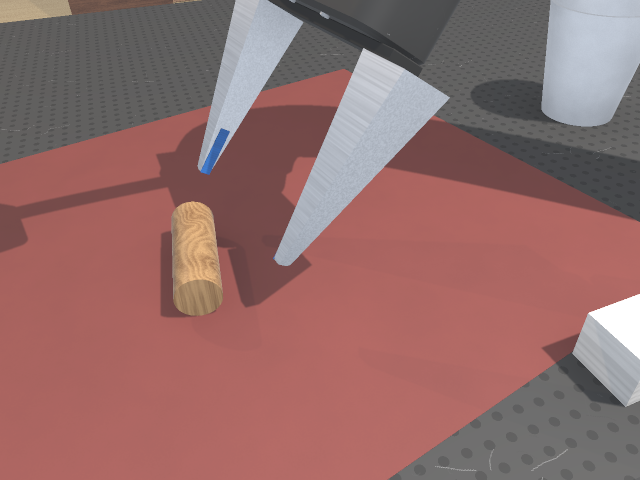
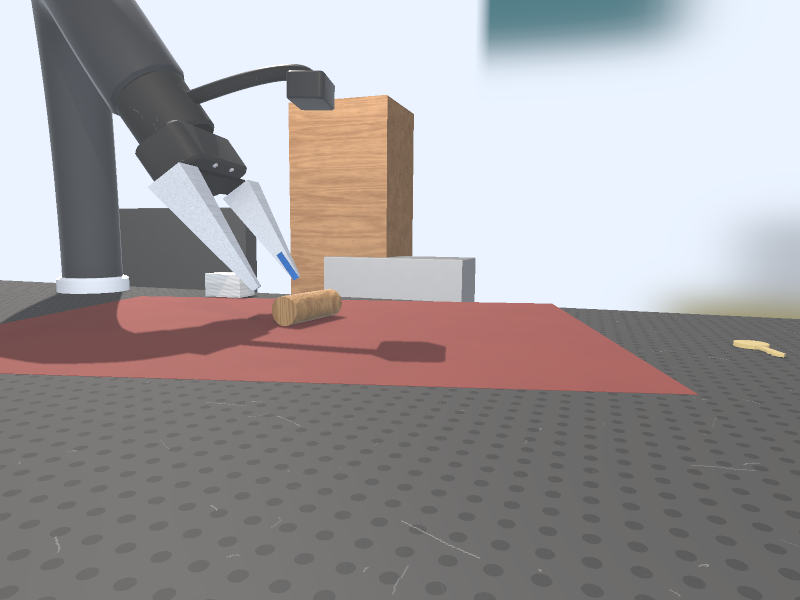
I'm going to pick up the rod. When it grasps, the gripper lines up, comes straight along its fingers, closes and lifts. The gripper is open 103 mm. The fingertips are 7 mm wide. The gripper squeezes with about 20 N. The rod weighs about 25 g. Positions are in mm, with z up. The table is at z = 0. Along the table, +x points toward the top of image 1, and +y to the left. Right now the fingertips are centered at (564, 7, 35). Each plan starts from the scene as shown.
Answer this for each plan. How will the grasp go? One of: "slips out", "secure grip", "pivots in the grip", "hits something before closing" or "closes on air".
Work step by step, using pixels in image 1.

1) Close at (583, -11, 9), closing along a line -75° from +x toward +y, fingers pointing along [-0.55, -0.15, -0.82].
Open fingertips: (194, 241) and (350, 213)
Their height above the table: 9 mm
Way in: a finger hits the rod at (187, 205).
Answer: hits something before closing

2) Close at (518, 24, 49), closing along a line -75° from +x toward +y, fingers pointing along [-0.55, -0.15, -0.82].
Open fingertips: (84, 261) and (289, 225)
Their height above the table: 49 mm
Way in: clear.
Between the pads: nothing. They close 36 mm to the side of it.
Answer: closes on air

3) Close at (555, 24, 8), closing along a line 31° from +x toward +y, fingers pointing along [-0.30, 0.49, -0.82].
Open fingertips: (184, 216) and (250, 309)
Their height above the table: 8 mm
Way in: clear.
The fingers overlap it by 19 mm from their tips.
They meet a corner or a slope.
That's too steep for friction to hold.
Answer: slips out

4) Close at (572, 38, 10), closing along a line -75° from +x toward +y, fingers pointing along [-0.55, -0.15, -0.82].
Open fingertips: (110, 252) and (275, 223)
Their height above the table: 10 mm
Way in: clear.
The fingers overlap it by 23 mm from their tips.
Width at the pads: 26 mm
Once gripped, the pads press on it head-on.
Weight: about 25 g
Center of mass: (195, 255)
The pads can hold that.
Answer: secure grip

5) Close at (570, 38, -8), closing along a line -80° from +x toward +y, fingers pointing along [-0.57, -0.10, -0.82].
Open fingertips: (117, 270) and (278, 251)
Their height above the table: -8 mm
Way in: a finger hits the table at (276, 234).
Answer: hits something before closing

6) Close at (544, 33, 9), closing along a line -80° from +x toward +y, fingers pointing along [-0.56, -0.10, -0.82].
Open fingertips: (106, 279) and (282, 256)
Their height above the table: 9 mm
Way in: clear.
The fingers overlap it by 24 mm from their tips.
Width at the pads: 26 mm
Once gripped, the pads press on it head-on.
Weight: about 25 g
Center of mass: (195, 255)
The pads can hold that.
Answer: secure grip
